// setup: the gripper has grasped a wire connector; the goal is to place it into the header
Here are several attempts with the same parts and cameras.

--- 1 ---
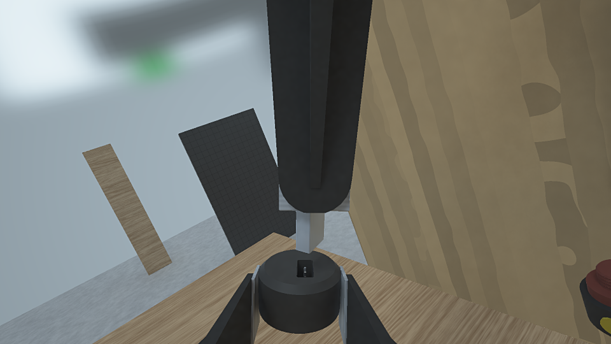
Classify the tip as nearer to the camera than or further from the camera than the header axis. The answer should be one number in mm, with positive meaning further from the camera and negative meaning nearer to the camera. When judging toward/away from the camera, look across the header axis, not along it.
0.0
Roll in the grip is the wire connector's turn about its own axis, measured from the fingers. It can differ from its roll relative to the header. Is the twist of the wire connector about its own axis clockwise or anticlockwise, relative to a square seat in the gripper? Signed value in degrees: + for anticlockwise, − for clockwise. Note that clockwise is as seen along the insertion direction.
-28.3
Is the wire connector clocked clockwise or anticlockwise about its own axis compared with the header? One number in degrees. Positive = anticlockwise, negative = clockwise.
-28.3
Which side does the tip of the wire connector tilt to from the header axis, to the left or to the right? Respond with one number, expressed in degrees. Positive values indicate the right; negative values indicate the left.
-0.1

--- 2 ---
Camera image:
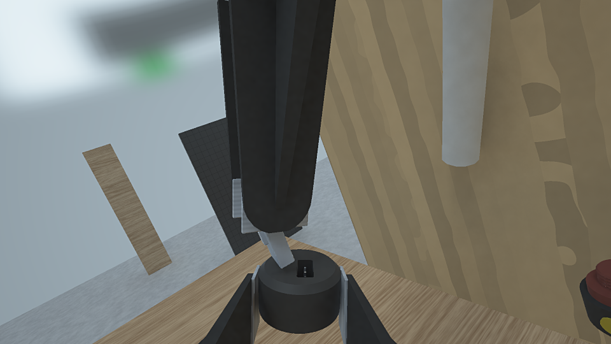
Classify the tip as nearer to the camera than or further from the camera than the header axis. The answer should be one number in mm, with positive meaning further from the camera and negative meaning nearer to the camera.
0.9
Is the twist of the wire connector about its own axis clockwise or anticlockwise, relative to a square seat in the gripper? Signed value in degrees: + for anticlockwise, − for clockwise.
0.6
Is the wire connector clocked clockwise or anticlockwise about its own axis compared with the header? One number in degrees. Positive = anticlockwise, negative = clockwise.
23.6
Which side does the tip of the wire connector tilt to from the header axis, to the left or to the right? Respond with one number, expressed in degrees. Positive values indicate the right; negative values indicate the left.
20.4

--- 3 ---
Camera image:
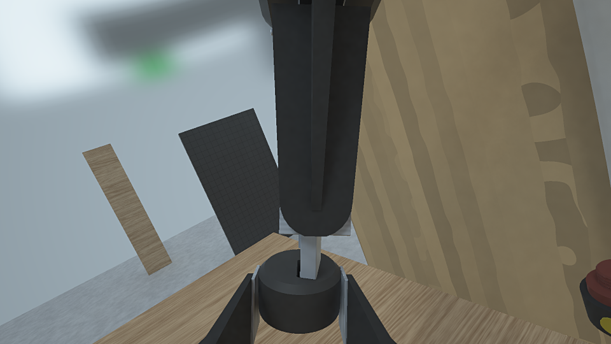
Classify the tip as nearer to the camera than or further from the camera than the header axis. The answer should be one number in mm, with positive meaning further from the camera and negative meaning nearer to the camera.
-1.6
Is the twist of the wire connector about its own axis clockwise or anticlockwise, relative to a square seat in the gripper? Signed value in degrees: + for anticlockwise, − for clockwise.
-11.3
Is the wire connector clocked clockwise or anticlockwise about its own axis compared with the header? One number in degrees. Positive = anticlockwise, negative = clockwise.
-11.1
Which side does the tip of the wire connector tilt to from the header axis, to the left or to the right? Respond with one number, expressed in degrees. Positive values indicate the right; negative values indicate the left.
0.1

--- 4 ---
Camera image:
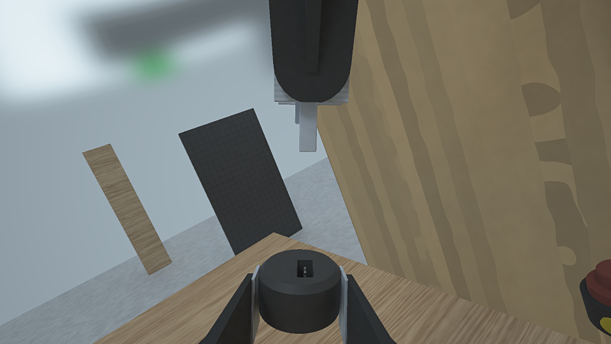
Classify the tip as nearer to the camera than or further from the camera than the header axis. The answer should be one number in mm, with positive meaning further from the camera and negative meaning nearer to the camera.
0.0
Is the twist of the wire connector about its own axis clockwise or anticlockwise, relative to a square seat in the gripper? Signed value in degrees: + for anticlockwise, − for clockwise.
0.0
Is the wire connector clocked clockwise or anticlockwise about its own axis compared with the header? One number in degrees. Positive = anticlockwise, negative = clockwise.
0.0
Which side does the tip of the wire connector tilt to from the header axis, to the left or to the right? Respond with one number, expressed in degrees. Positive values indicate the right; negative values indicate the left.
0.0
